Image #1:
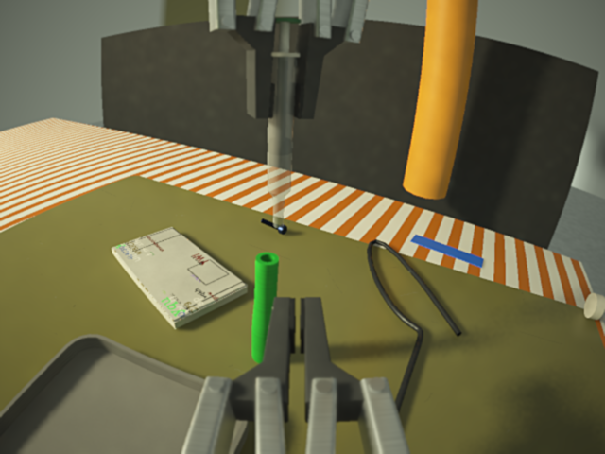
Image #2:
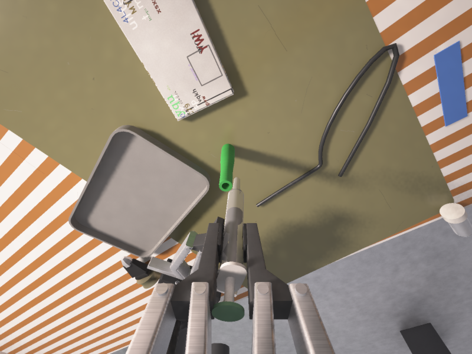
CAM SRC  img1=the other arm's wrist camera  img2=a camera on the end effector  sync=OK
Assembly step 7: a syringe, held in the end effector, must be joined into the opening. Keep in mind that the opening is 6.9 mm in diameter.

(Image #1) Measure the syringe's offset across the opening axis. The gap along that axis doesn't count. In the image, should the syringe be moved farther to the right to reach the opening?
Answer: No
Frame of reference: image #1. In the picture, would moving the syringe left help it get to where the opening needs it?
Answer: Yes
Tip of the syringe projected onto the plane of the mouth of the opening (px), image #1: (277, 242)
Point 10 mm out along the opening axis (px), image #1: (268, 240)
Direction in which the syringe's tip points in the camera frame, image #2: [0.04, -0.55, 0.84]
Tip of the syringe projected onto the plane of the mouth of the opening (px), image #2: (237, 173)
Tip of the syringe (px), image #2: (237, 179)
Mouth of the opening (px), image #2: (225, 186)
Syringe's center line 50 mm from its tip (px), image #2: (233, 226)
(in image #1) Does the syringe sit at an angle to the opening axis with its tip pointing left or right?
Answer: Right
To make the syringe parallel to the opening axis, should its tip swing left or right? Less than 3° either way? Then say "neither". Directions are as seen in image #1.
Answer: neither
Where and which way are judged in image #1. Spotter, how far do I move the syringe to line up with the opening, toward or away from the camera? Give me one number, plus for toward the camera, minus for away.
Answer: +15 mm
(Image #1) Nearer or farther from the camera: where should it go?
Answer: nearer
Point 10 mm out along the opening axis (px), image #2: (225, 193)
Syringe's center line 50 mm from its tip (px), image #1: (280, 127)
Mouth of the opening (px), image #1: (267, 258)
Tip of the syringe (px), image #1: (278, 225)
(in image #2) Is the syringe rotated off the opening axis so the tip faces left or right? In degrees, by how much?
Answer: Right, 2°
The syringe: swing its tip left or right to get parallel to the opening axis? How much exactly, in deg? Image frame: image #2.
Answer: Left, 2°
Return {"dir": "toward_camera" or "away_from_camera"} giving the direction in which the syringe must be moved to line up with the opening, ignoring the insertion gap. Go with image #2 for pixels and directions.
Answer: {"dir": "away_from_camera"}
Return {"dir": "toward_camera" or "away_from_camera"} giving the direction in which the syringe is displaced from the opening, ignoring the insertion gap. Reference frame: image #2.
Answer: {"dir": "toward_camera"}
